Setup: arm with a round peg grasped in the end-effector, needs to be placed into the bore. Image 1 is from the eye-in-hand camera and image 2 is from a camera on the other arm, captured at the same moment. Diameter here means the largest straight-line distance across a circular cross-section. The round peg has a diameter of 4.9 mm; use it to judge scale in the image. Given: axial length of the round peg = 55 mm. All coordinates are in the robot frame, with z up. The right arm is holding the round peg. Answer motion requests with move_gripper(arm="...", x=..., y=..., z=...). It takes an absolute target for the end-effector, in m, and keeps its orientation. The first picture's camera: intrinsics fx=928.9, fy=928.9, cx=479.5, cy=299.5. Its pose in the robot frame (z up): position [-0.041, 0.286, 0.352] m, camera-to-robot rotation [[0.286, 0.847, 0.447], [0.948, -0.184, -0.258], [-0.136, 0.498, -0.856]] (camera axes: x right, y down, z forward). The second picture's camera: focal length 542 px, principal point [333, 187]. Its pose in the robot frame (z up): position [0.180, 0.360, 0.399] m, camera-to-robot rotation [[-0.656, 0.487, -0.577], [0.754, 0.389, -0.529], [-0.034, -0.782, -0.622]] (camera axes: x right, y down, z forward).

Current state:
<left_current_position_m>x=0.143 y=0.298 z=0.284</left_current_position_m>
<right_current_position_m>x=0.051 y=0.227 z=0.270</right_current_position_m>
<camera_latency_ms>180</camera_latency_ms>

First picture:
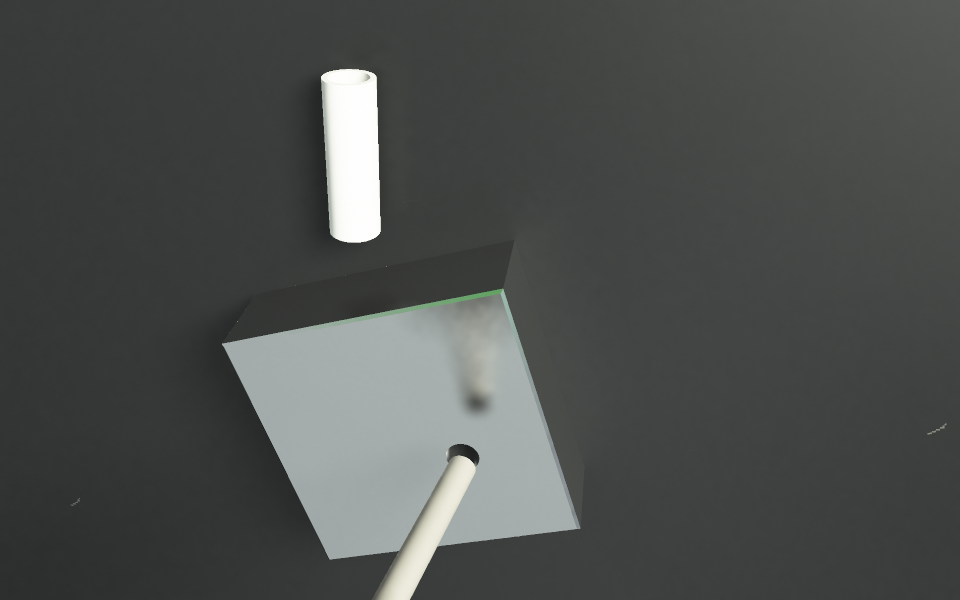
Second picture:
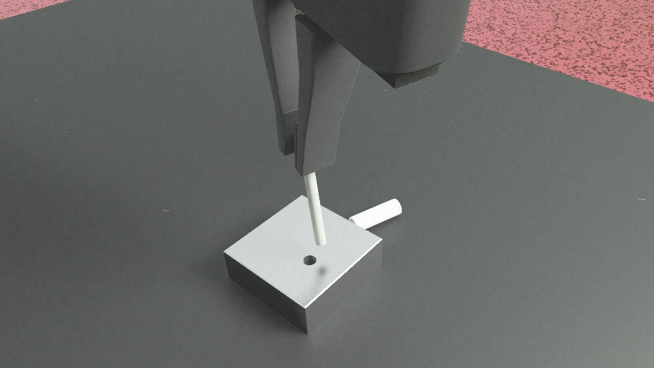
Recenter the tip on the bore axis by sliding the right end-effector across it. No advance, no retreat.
move_gripper(arm="right", x=0.056, y=0.224, z=0.270)
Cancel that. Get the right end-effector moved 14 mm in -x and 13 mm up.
move_gripper(arm="right", x=0.037, y=0.227, z=0.283)
